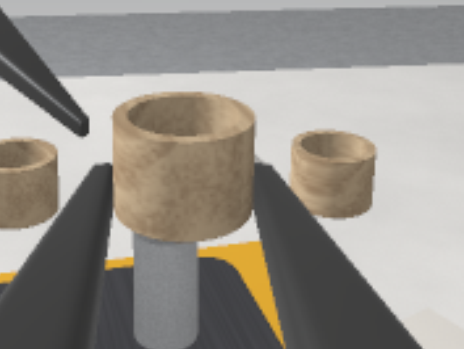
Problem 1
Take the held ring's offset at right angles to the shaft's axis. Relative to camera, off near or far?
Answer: Near
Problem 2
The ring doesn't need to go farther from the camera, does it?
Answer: Yes, it does.
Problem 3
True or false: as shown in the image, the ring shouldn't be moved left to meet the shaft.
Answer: False
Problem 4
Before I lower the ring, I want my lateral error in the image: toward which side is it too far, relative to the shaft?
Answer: The right.
